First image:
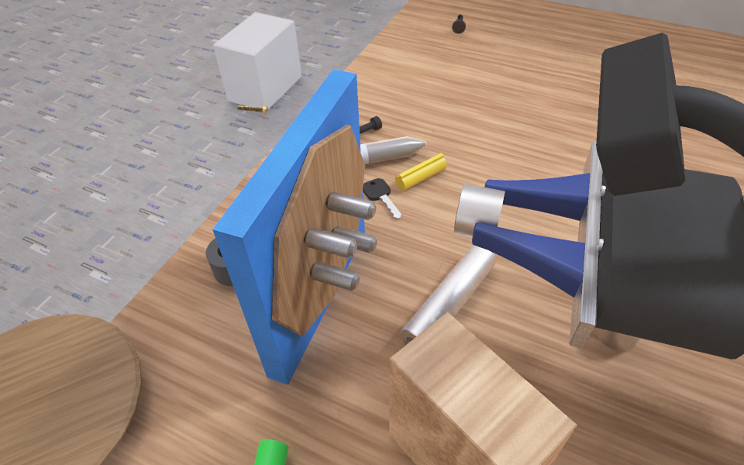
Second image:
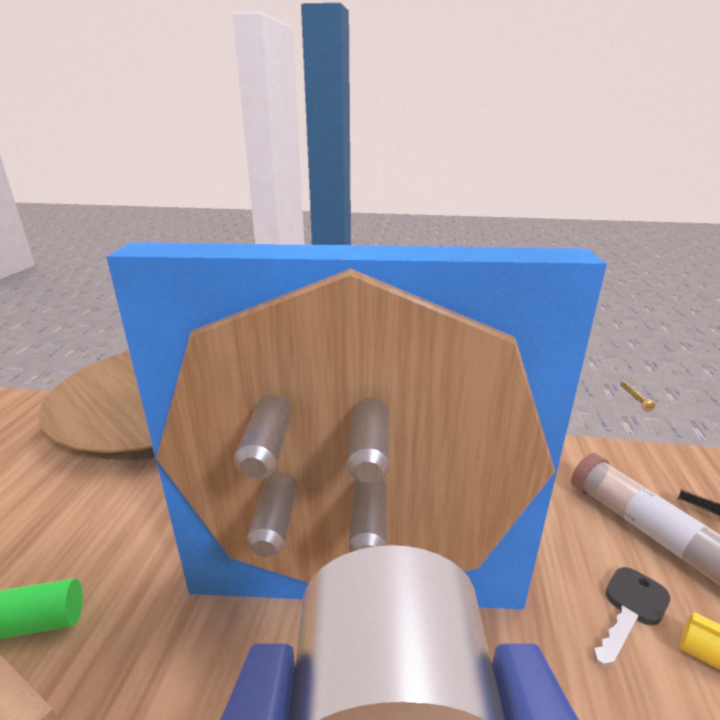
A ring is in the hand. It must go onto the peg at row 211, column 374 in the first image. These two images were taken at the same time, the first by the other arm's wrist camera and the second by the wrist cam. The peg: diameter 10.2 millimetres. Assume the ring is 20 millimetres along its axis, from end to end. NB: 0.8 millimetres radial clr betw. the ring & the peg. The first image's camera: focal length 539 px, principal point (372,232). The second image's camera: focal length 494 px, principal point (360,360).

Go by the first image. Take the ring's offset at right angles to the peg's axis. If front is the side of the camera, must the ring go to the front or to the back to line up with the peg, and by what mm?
To the back, 5.8 mm.
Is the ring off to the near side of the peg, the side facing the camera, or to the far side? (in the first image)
near
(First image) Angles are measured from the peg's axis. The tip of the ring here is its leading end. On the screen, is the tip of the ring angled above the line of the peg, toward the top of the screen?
No
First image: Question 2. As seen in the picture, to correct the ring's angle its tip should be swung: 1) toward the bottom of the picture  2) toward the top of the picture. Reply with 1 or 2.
2
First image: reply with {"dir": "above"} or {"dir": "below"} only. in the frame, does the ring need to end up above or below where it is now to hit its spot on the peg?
{"dir": "below"}
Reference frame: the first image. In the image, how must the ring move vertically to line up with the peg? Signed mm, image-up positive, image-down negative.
-11.6 mm
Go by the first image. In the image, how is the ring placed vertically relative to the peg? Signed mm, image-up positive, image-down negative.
+11.6 mm
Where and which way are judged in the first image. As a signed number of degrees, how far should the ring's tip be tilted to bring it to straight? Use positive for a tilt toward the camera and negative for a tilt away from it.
-2°
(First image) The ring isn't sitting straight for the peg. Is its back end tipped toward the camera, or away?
Away
